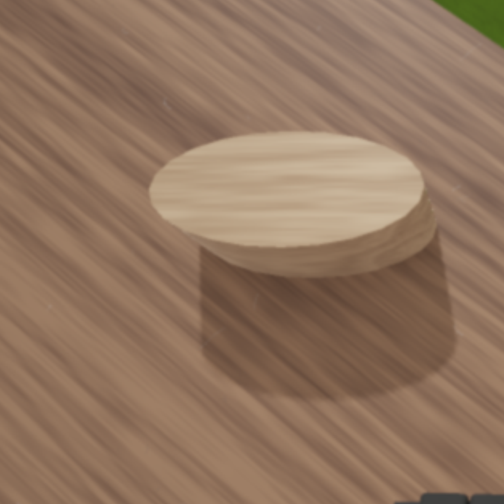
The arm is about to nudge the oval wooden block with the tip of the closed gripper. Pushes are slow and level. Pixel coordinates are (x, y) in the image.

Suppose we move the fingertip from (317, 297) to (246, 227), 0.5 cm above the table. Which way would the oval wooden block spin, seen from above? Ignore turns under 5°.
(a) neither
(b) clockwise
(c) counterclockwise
b
